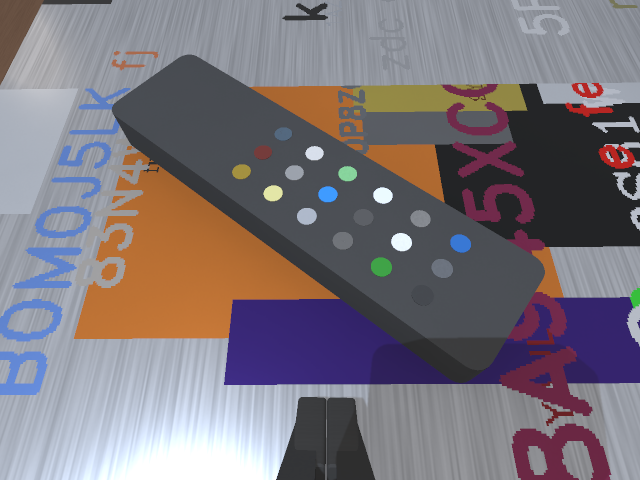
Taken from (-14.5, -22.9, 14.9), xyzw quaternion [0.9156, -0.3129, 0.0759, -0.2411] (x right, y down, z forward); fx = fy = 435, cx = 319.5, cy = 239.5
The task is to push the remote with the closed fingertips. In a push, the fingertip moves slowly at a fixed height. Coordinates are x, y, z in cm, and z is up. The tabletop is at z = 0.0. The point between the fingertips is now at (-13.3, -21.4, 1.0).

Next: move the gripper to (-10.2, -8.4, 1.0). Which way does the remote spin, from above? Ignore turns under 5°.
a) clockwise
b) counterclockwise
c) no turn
a

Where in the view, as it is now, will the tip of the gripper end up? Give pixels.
(200, 114)

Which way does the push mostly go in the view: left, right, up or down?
up

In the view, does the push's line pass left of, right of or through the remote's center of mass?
Left of it

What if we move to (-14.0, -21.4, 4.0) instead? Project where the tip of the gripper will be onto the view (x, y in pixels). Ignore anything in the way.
(301, 412)
